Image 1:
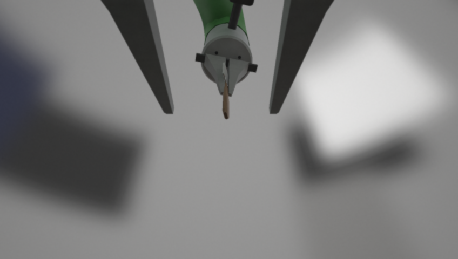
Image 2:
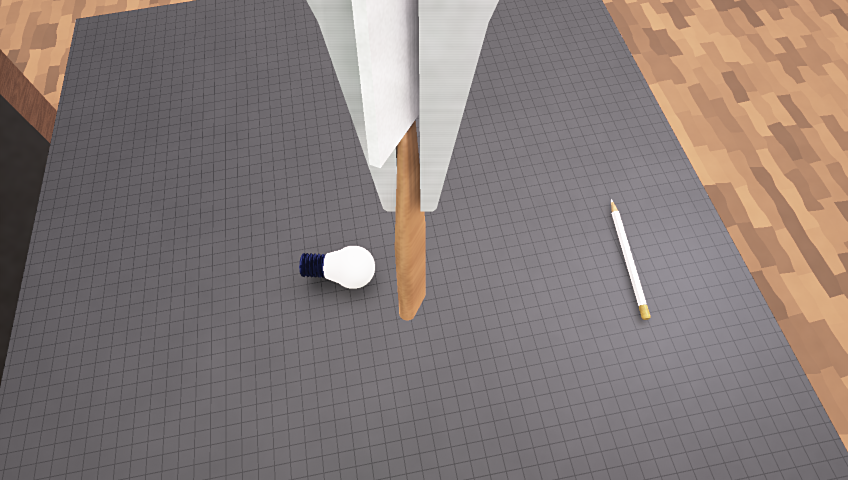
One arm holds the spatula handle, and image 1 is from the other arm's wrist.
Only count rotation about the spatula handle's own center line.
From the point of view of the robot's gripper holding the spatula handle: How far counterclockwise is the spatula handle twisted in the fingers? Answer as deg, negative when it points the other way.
-24
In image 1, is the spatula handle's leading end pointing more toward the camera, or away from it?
toward
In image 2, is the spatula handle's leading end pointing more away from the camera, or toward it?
away
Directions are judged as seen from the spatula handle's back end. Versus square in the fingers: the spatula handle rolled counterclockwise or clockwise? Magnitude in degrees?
clockwise, 24°
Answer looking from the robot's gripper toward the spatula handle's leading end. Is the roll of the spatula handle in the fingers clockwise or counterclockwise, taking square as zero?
clockwise
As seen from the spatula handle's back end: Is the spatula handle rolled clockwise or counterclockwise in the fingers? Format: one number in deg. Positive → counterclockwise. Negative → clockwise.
-24
